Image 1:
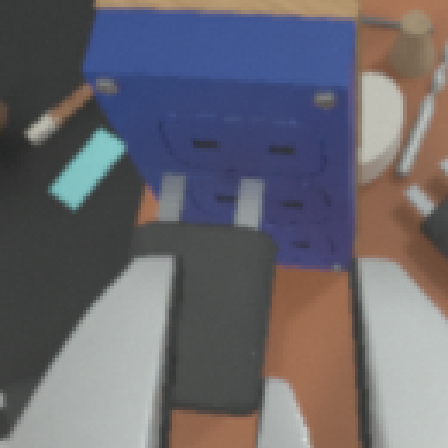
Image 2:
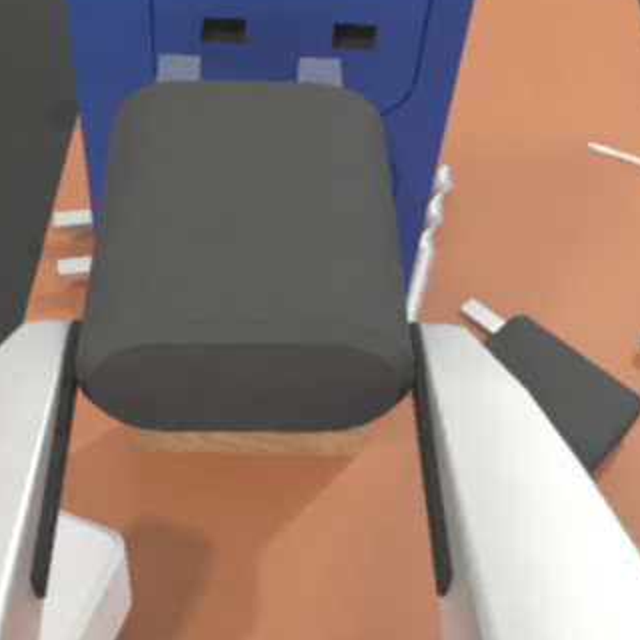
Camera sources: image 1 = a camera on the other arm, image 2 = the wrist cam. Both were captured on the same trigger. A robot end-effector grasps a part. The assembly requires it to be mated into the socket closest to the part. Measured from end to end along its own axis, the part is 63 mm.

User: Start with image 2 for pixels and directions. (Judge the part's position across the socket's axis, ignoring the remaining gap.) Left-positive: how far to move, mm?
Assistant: -6.4 mm

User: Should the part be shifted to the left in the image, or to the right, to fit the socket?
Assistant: It should be shifted to the right.
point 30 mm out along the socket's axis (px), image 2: (291, 153)

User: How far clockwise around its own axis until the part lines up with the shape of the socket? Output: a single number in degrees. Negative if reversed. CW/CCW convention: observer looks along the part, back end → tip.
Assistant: 1

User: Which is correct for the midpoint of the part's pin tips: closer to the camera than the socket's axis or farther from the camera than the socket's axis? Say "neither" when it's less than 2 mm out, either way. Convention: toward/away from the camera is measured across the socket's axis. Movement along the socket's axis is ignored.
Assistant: neither
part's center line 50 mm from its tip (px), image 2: (247, 303)
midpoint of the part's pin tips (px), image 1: (215, 178)
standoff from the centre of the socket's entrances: 10.7 mm
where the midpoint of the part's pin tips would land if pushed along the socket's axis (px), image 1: (220, 144)
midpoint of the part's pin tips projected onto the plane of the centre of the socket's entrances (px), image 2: (250, 26)
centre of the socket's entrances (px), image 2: (289, 33)
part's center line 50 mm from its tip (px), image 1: (188, 355)
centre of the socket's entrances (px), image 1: (243, 147)
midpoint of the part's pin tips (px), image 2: (249, 65)
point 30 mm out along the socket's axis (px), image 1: (228, 248)

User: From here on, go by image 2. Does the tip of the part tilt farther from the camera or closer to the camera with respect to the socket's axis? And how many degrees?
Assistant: farther, 1 degree
